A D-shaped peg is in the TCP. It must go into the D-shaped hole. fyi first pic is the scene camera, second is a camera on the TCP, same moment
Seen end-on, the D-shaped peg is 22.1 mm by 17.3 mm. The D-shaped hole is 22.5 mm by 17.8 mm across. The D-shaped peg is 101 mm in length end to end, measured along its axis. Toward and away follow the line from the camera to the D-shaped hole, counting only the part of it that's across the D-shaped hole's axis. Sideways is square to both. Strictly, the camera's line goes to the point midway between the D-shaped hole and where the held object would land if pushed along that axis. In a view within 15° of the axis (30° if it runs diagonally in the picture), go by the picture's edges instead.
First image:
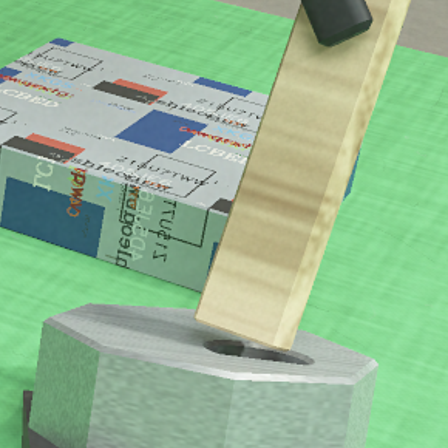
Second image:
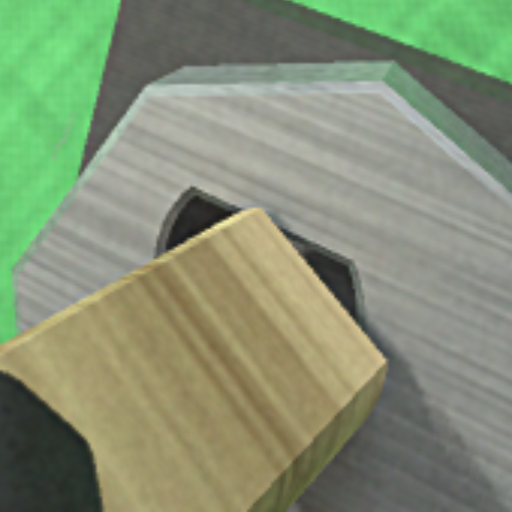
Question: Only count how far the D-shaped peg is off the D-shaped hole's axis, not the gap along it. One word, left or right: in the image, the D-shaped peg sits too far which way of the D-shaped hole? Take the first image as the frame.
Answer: left

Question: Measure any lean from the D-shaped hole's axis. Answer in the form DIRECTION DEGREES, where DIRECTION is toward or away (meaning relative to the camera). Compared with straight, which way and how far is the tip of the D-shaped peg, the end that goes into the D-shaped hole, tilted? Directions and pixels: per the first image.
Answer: toward 7

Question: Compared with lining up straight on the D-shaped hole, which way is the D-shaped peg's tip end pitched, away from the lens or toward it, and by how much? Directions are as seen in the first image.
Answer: Toward the lens, 7°

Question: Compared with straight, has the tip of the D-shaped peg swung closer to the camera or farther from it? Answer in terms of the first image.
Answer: closer

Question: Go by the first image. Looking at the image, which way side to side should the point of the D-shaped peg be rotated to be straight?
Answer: Right

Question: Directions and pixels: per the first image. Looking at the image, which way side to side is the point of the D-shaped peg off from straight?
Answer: Left
